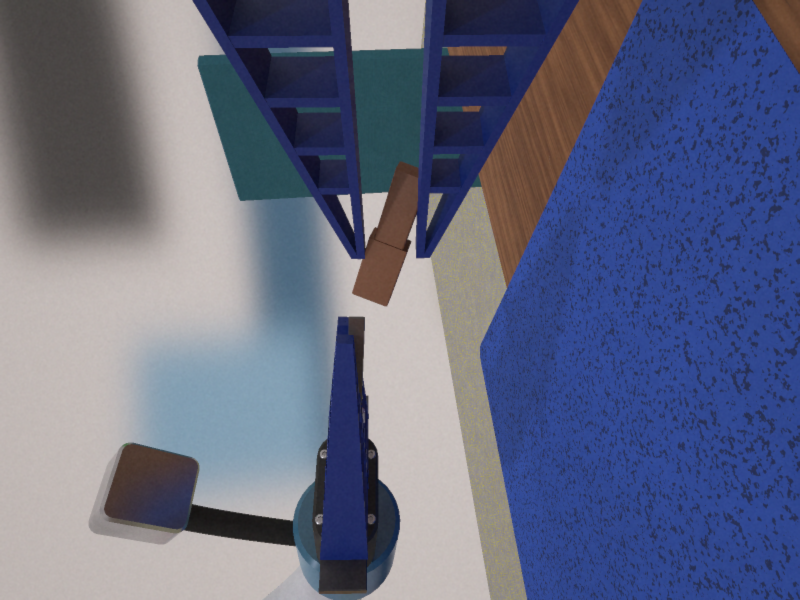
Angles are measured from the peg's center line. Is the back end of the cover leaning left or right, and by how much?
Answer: Right, 13°
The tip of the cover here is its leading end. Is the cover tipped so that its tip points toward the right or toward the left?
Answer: Its tip points toward the left.
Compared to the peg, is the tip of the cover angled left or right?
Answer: Left.
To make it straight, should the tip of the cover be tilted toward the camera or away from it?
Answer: The tip should be tilted 15° away from the camera.
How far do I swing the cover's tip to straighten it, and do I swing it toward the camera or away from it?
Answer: 15°, away from the camera
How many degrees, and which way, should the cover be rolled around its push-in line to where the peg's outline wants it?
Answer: 17° counterclockwise.
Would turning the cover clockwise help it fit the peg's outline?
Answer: No.
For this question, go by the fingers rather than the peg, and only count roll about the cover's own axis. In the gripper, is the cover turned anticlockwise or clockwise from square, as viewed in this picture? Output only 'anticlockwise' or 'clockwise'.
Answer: clockwise
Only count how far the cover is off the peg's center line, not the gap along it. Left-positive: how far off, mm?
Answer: -4.4 mm
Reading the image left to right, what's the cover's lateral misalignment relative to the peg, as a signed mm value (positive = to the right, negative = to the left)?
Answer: +4.4 mm
